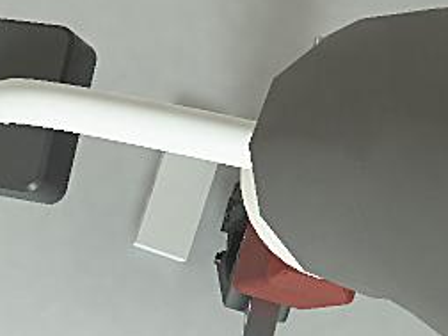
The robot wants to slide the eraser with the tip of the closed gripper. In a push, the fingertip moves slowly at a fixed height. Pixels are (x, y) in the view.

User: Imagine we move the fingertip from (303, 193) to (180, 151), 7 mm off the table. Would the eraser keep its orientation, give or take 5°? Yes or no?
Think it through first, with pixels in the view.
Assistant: In the view, it goes mostly left.
The center of mass is at (179, 189).
The push's line passes above the center of mass.
Pushing left, above the center of mass, turns it counterclockwise.
Answer: No
